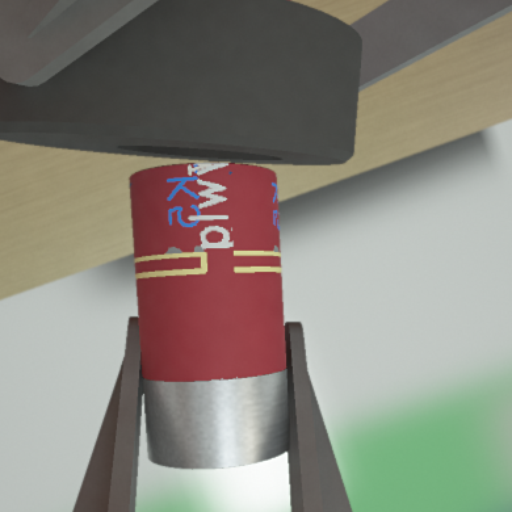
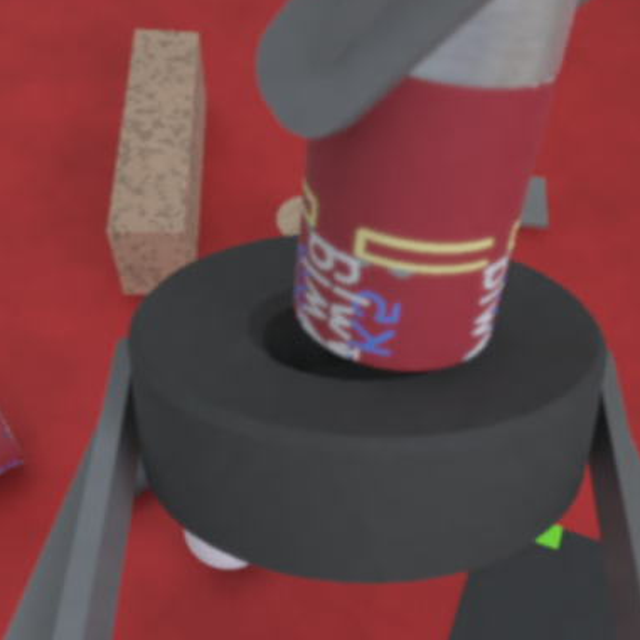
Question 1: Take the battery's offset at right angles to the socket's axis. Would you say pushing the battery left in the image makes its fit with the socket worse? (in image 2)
No

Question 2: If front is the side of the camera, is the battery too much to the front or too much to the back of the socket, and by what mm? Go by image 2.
Too much to the front, 3 mm.

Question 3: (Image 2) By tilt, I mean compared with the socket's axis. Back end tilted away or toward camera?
toward

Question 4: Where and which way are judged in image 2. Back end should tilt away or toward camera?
away

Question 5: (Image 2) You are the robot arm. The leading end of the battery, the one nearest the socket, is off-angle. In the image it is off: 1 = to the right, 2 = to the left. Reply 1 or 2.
2
